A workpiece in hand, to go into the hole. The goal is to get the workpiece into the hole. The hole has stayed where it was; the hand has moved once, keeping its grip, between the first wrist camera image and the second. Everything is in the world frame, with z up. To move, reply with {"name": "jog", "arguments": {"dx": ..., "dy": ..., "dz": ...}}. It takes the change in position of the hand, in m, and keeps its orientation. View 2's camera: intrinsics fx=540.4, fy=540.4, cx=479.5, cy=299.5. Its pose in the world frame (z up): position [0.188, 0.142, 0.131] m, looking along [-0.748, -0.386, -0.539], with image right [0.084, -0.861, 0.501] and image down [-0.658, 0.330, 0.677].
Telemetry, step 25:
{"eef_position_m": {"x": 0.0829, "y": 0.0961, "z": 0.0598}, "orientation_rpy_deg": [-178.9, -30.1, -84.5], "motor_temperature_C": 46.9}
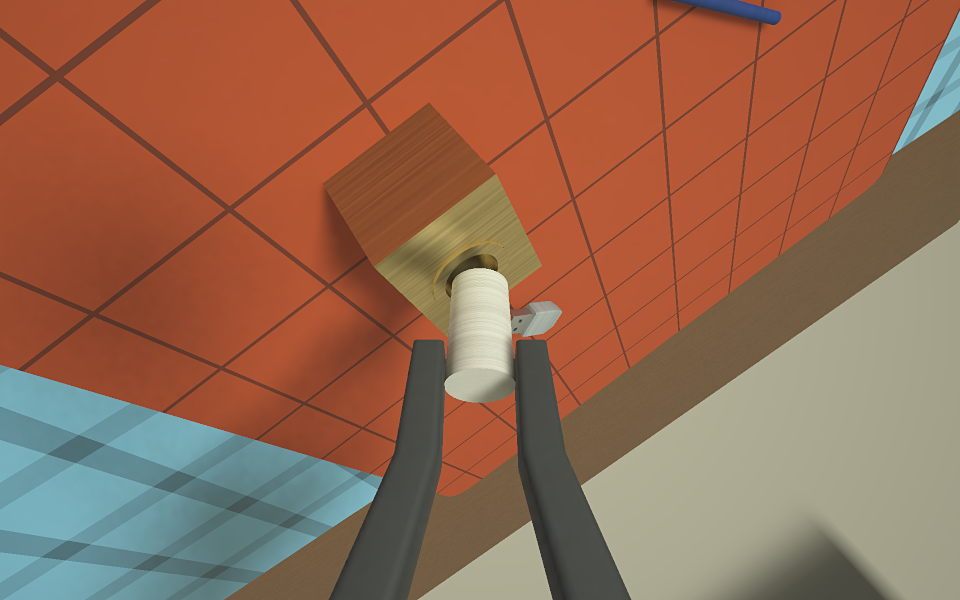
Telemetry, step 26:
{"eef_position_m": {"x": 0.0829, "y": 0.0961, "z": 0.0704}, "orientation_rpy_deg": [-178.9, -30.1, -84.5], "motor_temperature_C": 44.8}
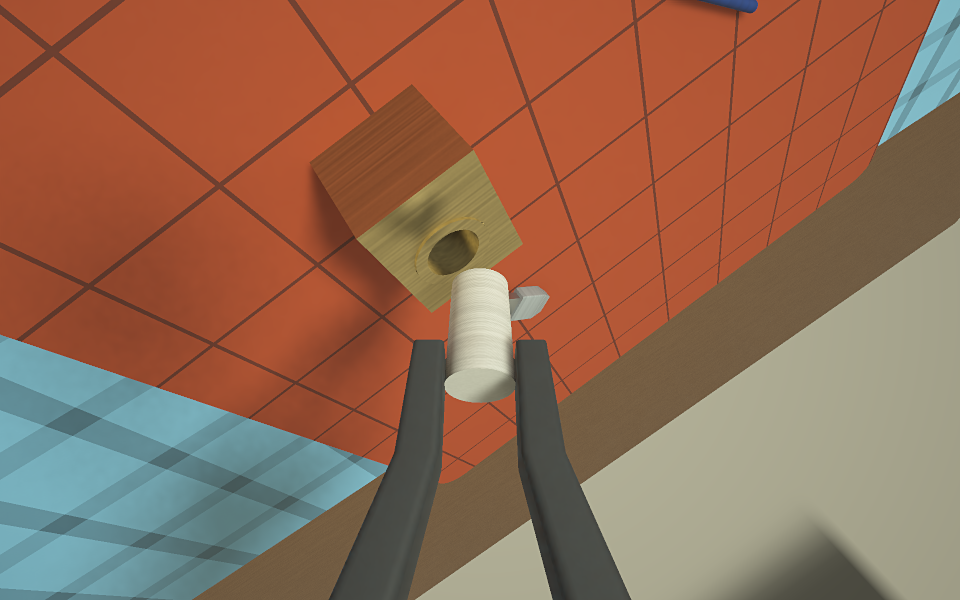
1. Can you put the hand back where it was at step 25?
{"name": "jog", "arguments": {"dx": 0.0000, "dy": 0.0000, "dz": -0.0106}}
